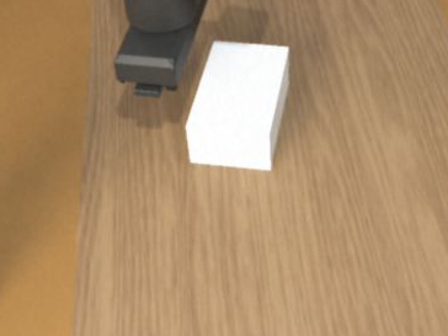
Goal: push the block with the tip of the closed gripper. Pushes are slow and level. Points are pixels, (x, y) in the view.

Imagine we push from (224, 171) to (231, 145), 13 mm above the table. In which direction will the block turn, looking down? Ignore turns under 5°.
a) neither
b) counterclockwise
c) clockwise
a
